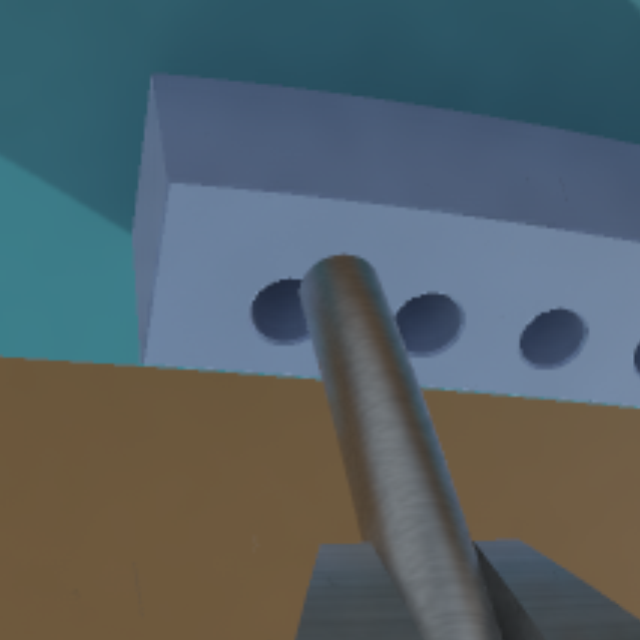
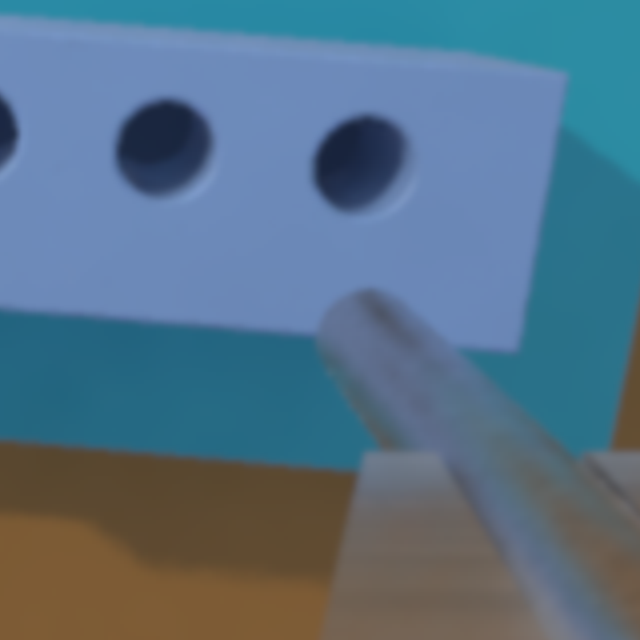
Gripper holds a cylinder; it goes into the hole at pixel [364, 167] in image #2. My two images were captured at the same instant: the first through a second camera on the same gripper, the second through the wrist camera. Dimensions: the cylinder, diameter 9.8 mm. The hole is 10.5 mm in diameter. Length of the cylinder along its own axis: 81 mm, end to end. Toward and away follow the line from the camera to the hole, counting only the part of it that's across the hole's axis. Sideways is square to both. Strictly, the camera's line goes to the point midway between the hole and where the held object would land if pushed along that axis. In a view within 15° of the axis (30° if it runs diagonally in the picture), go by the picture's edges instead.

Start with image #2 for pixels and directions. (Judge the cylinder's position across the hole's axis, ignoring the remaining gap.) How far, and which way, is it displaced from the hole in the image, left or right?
2.1 mm left

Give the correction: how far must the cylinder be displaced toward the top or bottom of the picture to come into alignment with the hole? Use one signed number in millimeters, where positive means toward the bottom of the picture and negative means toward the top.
-14.3 mm
